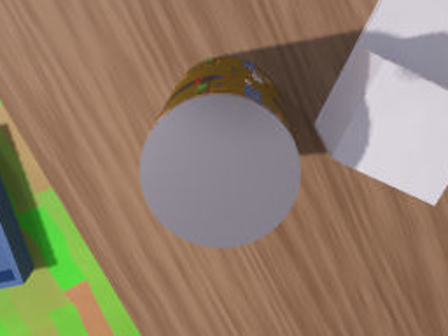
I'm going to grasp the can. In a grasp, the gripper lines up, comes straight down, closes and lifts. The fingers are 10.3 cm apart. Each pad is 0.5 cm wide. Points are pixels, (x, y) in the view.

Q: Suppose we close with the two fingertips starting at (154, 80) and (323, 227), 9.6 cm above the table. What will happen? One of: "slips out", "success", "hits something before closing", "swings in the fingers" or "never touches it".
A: success
